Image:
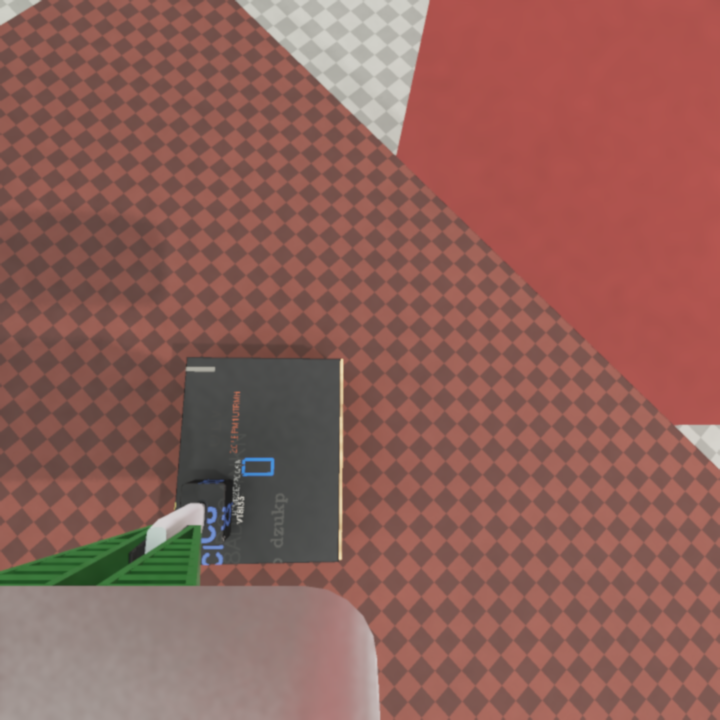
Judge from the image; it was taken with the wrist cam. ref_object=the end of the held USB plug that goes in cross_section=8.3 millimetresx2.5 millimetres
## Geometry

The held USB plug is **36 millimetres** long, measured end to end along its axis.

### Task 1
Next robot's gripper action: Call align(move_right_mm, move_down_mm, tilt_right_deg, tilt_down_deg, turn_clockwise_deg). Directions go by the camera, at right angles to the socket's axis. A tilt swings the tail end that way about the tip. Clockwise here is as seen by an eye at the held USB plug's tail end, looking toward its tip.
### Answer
align(-0.1, -0.3, 0, 0, 0)
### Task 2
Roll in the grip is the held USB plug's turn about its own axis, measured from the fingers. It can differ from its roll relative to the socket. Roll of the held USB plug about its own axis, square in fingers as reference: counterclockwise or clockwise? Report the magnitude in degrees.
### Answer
0°
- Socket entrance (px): [201, 514]
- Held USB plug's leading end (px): [201, 515]
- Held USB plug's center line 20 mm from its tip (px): [178, 530]
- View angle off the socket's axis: 21°
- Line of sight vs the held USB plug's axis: 21°
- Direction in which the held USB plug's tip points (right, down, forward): [-0.06, 0.17, 0.98]
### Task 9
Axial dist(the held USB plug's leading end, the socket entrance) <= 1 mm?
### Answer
Yes
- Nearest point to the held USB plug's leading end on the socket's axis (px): [201, 514]
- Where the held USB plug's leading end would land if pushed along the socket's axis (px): [201, 515]
